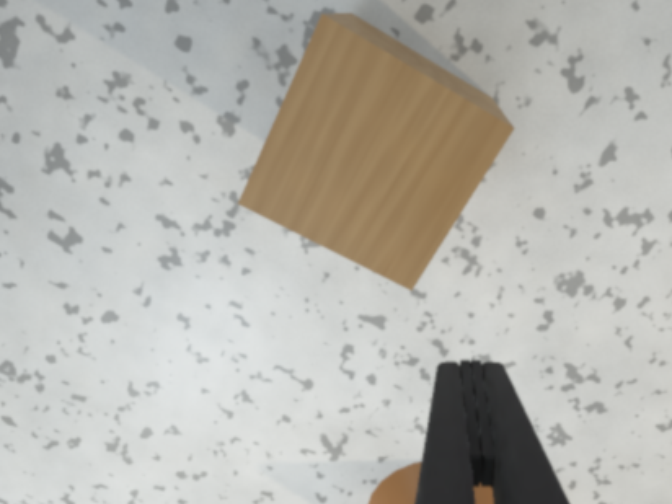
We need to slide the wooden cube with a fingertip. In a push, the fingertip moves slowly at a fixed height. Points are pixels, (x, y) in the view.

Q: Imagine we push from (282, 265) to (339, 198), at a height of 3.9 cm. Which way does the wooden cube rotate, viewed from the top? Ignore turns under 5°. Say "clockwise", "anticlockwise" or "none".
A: none
